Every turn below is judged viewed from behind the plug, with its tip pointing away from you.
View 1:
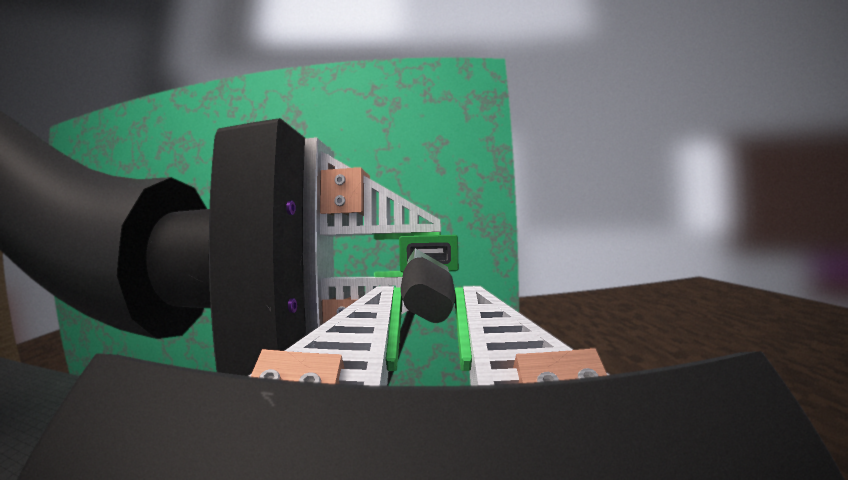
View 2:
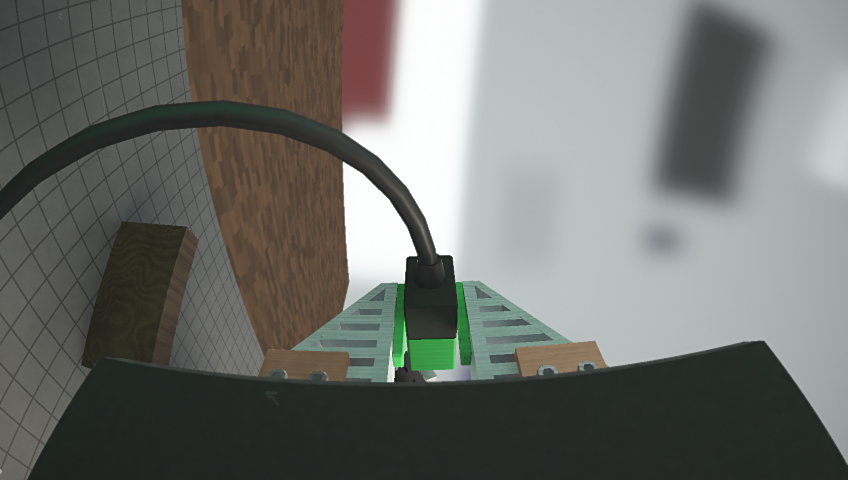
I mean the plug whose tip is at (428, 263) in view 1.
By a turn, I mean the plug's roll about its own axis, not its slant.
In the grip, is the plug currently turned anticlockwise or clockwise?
Clockwise
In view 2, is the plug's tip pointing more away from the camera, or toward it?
Toward
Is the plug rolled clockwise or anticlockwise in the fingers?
Clockwise
